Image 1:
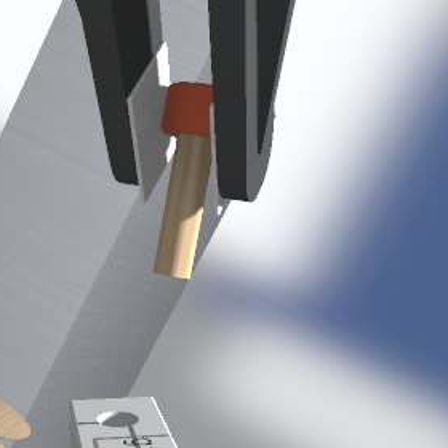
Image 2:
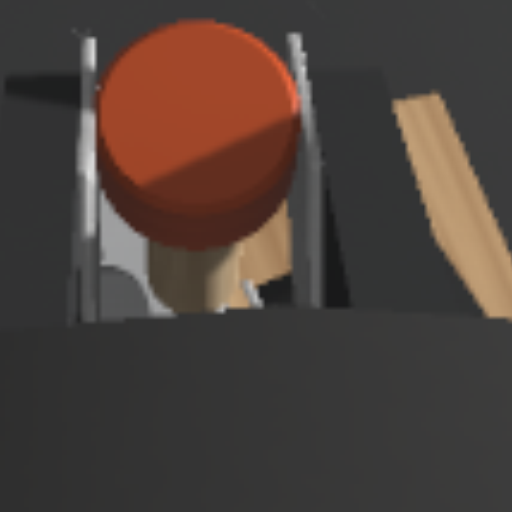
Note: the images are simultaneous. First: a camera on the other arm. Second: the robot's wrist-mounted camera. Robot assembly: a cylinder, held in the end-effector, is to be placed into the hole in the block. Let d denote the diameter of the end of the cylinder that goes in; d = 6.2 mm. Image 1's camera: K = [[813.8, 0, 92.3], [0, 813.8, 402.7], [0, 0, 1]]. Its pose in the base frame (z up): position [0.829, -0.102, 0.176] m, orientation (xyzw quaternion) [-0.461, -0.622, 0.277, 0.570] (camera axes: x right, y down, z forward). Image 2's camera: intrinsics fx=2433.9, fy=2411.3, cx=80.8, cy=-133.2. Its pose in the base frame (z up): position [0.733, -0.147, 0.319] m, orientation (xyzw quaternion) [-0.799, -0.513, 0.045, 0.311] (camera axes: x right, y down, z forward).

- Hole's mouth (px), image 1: (117, 419)
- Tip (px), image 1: (171, 275)
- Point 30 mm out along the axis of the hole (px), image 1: (117, 255)
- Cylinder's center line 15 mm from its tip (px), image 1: (188, 183)
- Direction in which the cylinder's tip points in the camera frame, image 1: [-0.16, 0.96, 0.21]
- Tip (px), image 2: (192, 271)
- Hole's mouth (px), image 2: (101, 313)
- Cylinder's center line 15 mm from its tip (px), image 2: (194, 197)
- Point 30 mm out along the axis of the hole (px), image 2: (45, 274)
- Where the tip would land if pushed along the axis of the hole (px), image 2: (223, 307)
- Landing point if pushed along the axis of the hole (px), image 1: (168, 426)
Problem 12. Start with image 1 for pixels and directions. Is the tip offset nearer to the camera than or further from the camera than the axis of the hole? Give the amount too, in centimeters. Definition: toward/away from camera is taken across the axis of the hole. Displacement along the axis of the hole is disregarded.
0.32 cm nearer
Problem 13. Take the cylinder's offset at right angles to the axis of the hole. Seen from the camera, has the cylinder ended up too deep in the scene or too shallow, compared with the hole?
Too shallow
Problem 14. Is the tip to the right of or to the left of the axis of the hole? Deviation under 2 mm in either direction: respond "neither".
Right
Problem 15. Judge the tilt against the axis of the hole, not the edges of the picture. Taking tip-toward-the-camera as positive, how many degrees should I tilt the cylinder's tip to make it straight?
-9 degrees
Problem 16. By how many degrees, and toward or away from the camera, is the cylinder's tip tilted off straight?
9 degrees, toward the camera.
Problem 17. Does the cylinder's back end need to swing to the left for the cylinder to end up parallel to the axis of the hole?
Yes
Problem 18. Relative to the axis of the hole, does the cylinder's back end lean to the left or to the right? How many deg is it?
9° right
